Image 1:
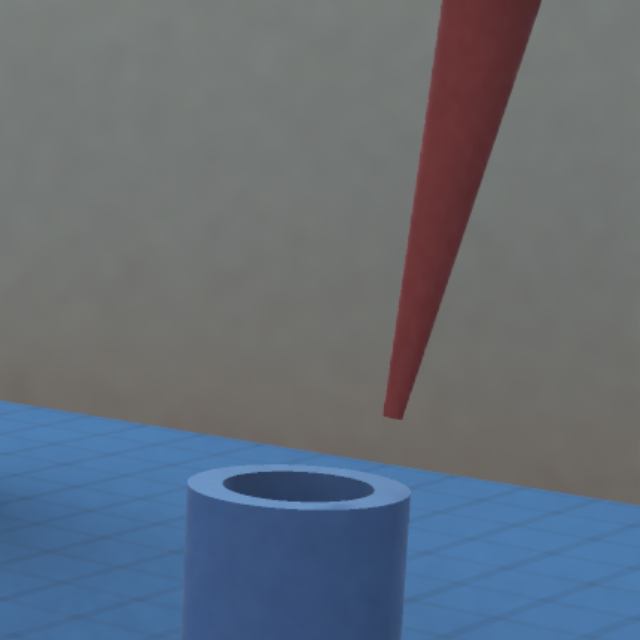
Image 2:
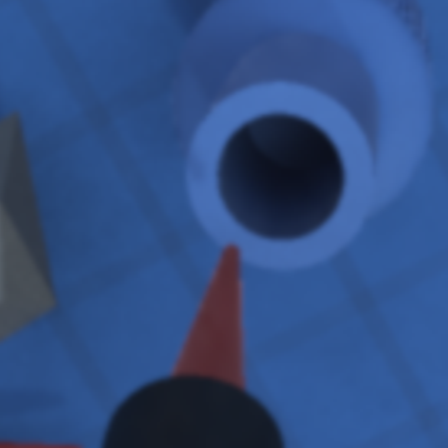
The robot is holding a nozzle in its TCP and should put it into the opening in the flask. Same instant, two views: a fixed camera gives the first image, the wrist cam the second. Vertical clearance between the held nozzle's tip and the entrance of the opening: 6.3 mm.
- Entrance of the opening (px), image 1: (298, 486)
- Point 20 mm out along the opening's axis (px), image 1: (311, 247)
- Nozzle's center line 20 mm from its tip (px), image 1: (449, 176)
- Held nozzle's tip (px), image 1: (392, 417)
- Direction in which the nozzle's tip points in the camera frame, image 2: [0.00, -0.54, 0.84]
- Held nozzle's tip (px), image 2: (231, 251)
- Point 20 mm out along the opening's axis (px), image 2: (266, 222)
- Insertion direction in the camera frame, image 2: [0.00, -0.37, 0.93]
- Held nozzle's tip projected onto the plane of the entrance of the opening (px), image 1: (387, 492)
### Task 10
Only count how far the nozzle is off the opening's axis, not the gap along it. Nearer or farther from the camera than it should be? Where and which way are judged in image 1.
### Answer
nearer
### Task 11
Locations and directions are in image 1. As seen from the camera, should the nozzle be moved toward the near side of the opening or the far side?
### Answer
far
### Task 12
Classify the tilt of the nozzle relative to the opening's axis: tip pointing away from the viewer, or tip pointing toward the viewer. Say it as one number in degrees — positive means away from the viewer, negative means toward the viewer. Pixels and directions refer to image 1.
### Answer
-6
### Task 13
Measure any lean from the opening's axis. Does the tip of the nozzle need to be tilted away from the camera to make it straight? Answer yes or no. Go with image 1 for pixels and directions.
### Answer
yes
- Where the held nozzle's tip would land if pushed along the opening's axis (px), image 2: (237, 236)
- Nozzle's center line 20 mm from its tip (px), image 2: (213, 348)
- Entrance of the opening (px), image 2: (280, 177)
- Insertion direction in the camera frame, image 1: [-0.01, 0.97, 0.24]
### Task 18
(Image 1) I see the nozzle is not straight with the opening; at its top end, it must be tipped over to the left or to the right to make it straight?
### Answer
It must be tipped to the left.
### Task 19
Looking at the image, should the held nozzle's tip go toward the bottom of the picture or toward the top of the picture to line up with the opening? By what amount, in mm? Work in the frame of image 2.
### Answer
5.9 mm up
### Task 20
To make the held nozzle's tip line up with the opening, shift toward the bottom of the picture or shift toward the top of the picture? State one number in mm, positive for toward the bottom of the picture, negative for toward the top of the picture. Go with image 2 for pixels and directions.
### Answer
-5.9
